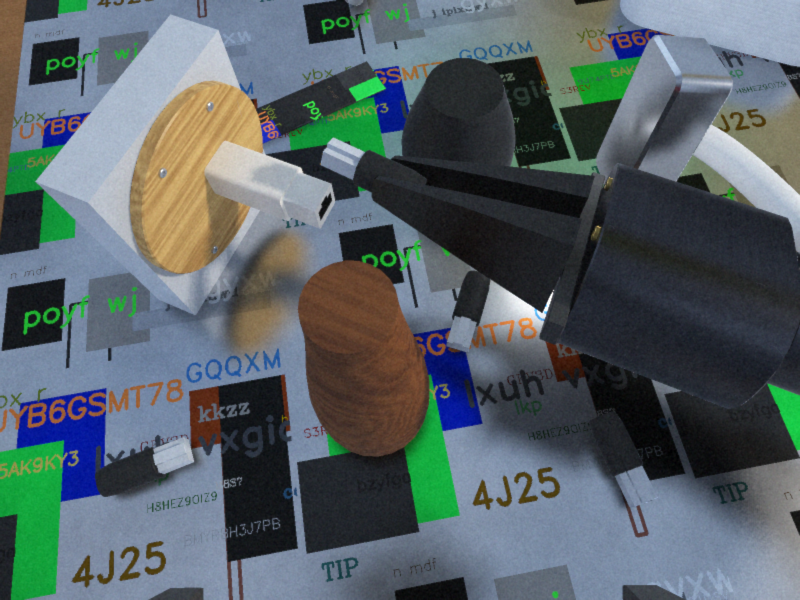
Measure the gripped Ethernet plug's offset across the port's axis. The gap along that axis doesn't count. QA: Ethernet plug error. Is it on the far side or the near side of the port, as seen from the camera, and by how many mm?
Near side, 19.9 mm

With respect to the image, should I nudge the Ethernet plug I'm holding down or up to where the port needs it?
down

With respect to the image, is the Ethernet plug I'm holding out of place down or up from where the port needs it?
up

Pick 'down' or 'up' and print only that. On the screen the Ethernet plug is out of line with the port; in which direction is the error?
up

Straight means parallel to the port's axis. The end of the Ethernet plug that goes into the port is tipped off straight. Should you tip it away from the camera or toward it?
away

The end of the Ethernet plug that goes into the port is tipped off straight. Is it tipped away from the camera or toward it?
toward

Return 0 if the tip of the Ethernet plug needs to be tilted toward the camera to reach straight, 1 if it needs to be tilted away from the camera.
1

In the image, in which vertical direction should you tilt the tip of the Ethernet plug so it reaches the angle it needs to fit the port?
Down

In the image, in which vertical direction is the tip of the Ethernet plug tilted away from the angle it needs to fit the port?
Up

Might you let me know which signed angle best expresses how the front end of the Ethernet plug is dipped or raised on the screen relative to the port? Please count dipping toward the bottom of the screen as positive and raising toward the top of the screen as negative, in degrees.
-5.0°
